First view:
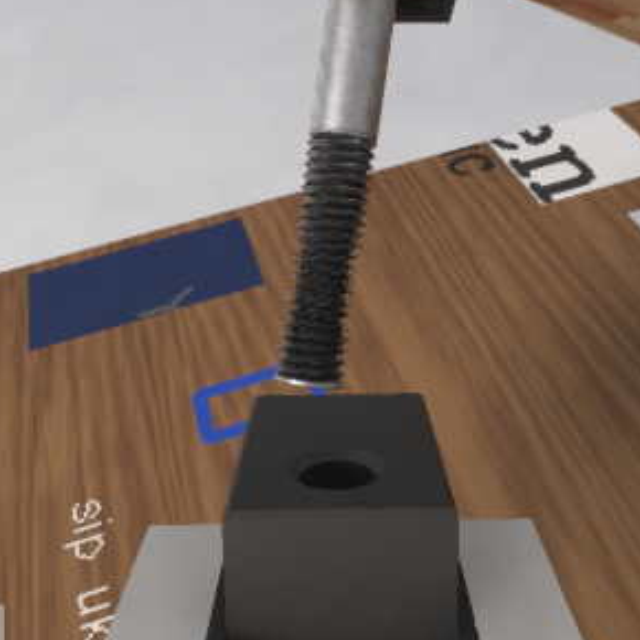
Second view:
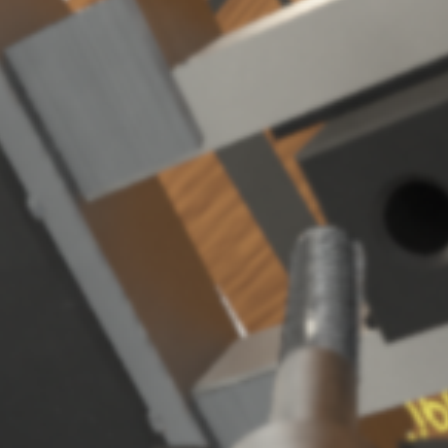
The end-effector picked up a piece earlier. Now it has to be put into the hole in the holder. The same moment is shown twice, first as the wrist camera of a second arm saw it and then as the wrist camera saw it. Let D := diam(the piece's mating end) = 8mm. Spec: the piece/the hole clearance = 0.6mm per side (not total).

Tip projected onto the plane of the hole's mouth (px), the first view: (310, 491)

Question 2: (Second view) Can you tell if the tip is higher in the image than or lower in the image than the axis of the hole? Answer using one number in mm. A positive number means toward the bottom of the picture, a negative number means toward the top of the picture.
0
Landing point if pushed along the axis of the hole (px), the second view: (361, 216)

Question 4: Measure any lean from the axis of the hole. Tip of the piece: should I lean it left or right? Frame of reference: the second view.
Right.

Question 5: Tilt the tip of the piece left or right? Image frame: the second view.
Right
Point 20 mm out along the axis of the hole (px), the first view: (334, 304)
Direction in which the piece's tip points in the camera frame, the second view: [0.00, -0.53, 0.85]
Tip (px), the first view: (308, 383)

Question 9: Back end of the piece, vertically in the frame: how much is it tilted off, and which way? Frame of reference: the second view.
2°, down

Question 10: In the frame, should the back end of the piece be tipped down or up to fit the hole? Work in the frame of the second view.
up
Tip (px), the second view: (328, 257)
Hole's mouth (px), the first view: (336, 467)
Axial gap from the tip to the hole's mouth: 13 mm
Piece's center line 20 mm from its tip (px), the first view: (333, 204)
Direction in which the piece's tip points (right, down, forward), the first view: [-0.14, 0.99, -0.07]
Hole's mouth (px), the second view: (418, 222)

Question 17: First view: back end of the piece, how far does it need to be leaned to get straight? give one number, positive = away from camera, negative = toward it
-13°

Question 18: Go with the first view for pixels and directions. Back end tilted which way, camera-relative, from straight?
Away from the camera.

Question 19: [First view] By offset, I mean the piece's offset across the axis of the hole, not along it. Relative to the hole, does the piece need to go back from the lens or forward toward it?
Back from the lens, 6 mm.

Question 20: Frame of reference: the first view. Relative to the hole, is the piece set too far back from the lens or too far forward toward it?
Too far forward toward the lens, 6 mm.

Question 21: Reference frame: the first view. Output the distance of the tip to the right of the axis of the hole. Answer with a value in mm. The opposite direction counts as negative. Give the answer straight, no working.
-3
